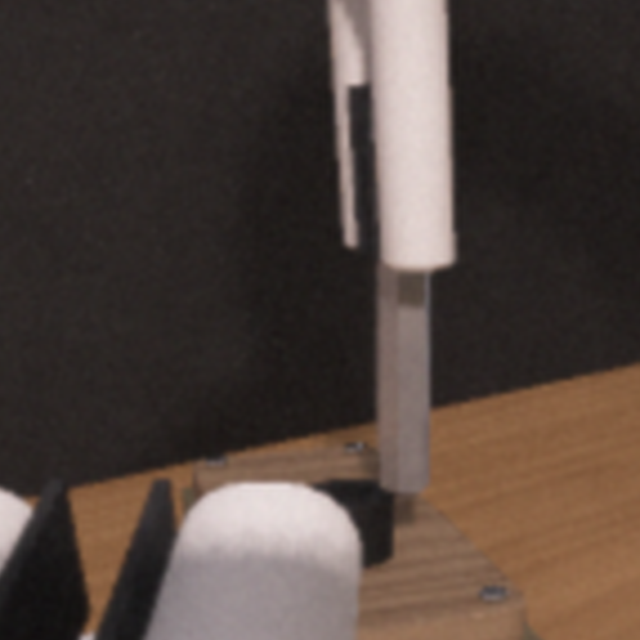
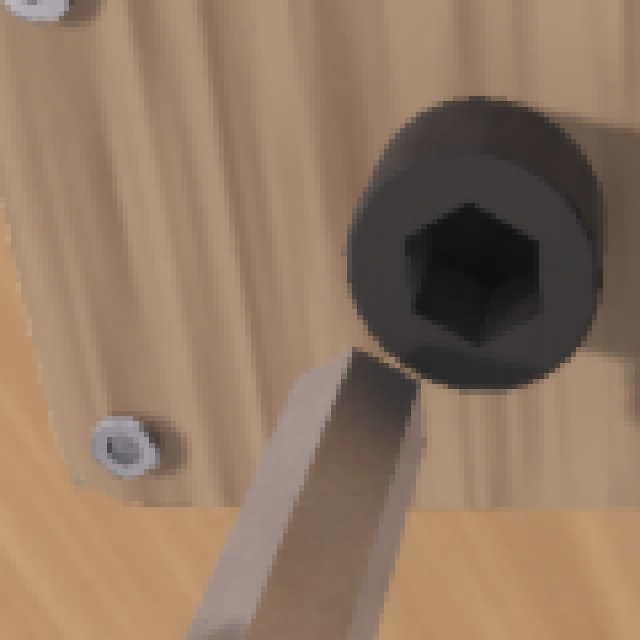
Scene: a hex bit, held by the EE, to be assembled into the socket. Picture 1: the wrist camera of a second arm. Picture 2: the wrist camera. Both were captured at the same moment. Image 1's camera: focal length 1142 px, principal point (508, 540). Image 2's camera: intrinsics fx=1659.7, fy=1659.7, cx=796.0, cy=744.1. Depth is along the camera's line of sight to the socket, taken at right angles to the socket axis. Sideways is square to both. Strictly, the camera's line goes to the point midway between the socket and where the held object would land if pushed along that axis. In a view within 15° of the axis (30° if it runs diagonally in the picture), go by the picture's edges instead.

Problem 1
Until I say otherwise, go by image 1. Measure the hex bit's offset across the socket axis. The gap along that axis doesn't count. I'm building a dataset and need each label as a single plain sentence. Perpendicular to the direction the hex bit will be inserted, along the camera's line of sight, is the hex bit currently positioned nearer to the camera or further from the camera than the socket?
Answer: It is positioned nearer to the camera.
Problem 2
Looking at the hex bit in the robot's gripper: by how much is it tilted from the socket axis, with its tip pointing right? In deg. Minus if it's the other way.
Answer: -0.6
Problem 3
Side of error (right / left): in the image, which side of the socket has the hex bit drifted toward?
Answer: Right
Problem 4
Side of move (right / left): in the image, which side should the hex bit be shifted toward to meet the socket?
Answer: Left
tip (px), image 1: (404, 488)
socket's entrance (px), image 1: (348, 491)
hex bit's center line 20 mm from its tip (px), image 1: (404, 377)
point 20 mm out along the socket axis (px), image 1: (344, 383)
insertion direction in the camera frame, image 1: [-0.02, 0.93, 0.37]
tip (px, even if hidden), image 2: (363, 408)
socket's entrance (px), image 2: (474, 276)
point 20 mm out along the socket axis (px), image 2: (441, 403)
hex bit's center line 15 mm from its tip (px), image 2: (326, 516)
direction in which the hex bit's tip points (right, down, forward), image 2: [-0.07, -0.58, 0.81]
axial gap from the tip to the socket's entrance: 2 mm
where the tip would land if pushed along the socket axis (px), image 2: (368, 394)
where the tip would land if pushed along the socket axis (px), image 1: (404, 500)
